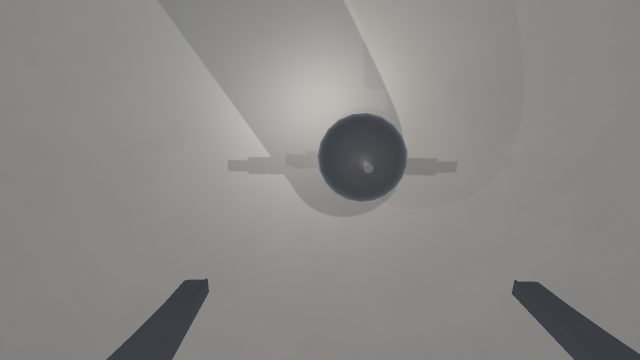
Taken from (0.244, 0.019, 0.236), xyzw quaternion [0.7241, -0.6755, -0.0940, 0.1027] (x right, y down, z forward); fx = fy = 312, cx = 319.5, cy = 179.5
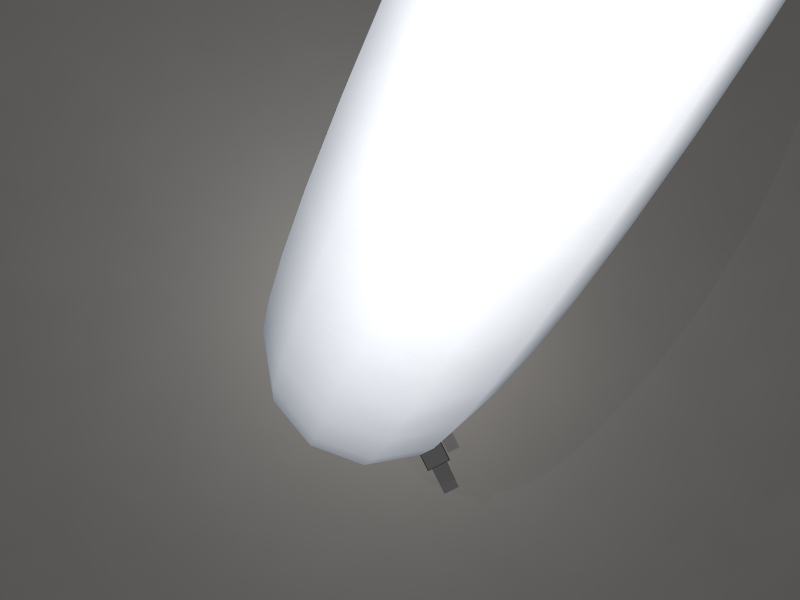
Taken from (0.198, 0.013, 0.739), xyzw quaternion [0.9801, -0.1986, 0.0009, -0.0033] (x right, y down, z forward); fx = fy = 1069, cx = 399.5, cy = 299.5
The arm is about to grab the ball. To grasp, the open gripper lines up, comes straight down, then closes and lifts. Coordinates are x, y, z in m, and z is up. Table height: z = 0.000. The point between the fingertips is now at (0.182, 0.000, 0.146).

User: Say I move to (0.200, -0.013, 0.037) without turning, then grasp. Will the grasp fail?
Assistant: No.

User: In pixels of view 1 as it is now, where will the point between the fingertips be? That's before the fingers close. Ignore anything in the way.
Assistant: (362, 164)

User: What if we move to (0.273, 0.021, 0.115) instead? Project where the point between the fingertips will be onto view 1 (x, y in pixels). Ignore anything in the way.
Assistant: (318, 4)
